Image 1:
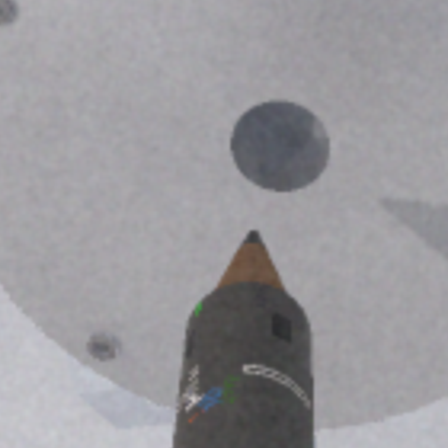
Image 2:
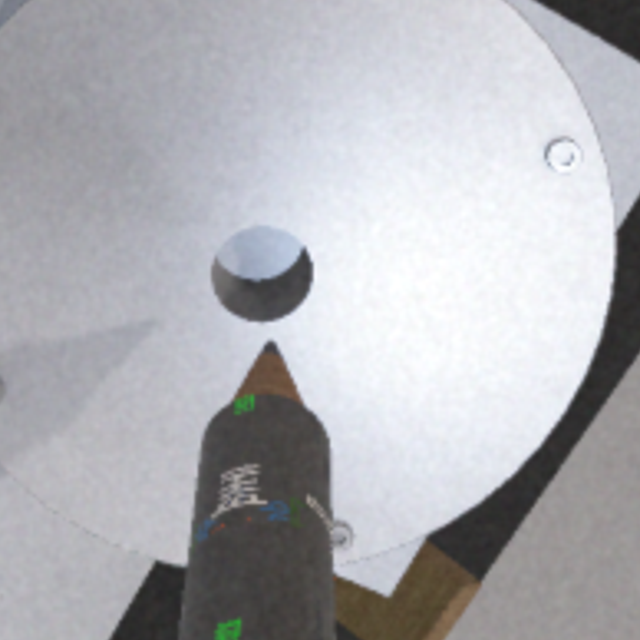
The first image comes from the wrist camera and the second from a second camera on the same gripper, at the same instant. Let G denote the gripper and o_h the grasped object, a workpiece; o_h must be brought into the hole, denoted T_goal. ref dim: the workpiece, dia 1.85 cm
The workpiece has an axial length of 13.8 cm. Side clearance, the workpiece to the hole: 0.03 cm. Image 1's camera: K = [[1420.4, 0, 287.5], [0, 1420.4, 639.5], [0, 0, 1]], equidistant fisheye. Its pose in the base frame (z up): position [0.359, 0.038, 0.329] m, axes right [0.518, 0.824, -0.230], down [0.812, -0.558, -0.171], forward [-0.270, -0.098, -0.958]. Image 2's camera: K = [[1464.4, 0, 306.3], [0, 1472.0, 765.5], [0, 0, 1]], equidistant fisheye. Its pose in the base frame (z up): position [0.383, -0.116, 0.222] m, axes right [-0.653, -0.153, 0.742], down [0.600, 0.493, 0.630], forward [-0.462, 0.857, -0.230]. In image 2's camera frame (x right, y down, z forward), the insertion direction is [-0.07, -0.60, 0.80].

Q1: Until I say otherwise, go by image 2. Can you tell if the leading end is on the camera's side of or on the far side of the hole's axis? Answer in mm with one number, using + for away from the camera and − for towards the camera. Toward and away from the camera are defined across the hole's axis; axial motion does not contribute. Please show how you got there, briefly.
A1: Image 2: leading end at [270, 345], hole at [262, 274]
Image 1: leading end at [253, 234], hole at [280, 146]
Let g be the gap along the axis, d the offset away from image 2's camera, and s the offset to the right in image 2
s ≈ -0.1 mm
In image 2 it looks 11.6 mm out along the axis: 0.31 g + 0.95 d = 11.6
In image 1 it looks 15.5 mm out along the axis: 0.4 g - 0.8 d - 0.44 s = 15.5
Solving: g = 38.2 mm, d = -0.2 mm
Final answer: -0.2
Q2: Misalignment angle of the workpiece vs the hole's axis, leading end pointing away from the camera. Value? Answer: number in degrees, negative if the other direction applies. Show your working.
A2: Leading end at [270, 345]
50 mm back along its center line: [263, 509]
If it were straight, that would be at [287, 478]
The difference has a component of 28.5 px away from the camera
At about 6.75 px/mm, that's 28.5 / 6.75 = 4.2 mm
Its tail end leans asin(4.2 / 50) = 5° that way, so its leading end points towards the camera
Final answer: -5
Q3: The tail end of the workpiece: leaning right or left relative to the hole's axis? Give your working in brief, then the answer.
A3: Leading end at [270, 345]
50 mm back along its center line: [263, 509]
If it were straight, that would be at [287, 478]
The difference has a component of 28.5 px left
At about 7.55 px/mm, that's 28.5 / 7.55 = 3.8 mm
Its tail end leans asin(3.8 / 50) = 4° that way, so its leading end points right
Final answer: Left
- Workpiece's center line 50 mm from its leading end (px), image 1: [246, 392]
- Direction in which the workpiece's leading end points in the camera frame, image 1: [0.00, -0.67, 0.74]
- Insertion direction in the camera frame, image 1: [0.11, -0.67, 0.73]
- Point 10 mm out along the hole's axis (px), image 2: [264, 291]
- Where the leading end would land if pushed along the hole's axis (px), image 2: [261, 274]
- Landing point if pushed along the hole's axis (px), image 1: [280, 147]
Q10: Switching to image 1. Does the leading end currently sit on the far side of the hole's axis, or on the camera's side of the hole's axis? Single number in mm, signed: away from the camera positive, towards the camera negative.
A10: 0.2
